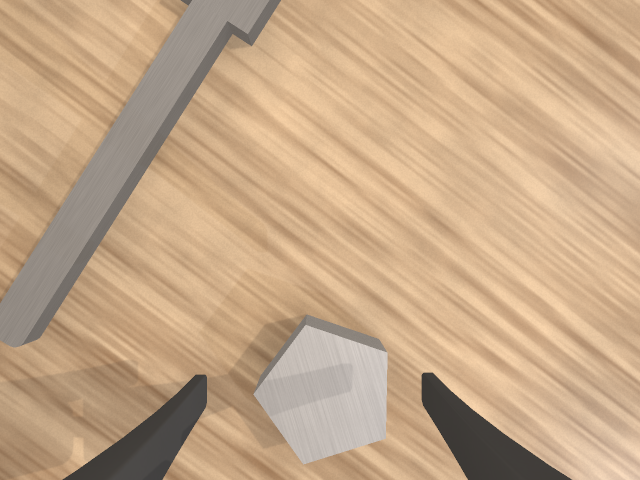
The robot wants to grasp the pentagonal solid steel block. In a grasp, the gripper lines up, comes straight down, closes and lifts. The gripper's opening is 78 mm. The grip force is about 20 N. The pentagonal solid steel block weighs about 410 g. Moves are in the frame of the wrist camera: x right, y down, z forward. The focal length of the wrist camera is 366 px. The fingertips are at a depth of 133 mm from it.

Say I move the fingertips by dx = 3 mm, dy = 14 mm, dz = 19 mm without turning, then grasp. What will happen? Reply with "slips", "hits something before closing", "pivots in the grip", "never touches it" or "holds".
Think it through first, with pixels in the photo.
Open fingertips: [229, 404] and [416, 403]
Their height above the table: 29 mm
Way in: clear.
Between the pads: nothing. They close 8 mm short of it.
Answer: never touches it
